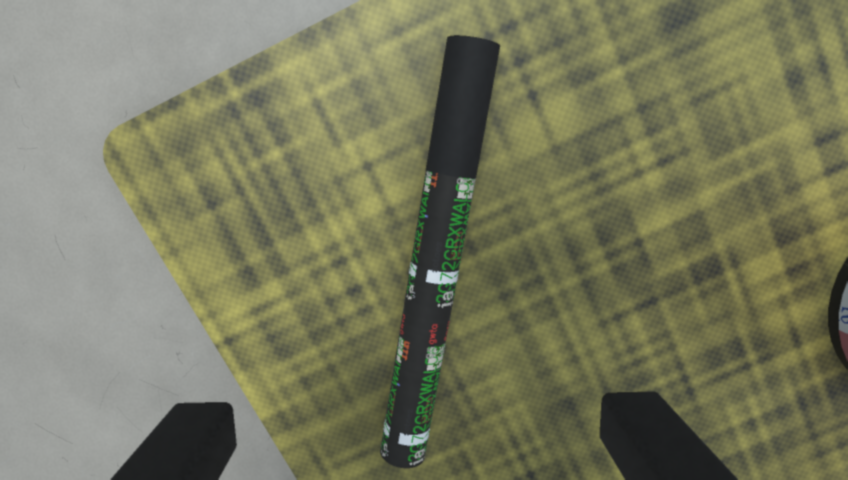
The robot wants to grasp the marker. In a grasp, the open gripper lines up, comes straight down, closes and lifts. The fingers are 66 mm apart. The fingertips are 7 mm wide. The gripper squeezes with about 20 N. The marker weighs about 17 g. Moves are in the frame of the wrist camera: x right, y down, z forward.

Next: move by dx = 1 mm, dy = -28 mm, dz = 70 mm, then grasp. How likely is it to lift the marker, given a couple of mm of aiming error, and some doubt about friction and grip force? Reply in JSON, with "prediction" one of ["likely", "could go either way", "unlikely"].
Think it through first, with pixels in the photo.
Open fingertips: [319, 258] and [527, 254]
Their height above the table: 13 mm
Way in: clear.
The fingers overlap it by 3 mm from their tips.
They meet a corner or a slope.
That's too steep for friction to hold.
Answer: {"prediction": "unlikely"}
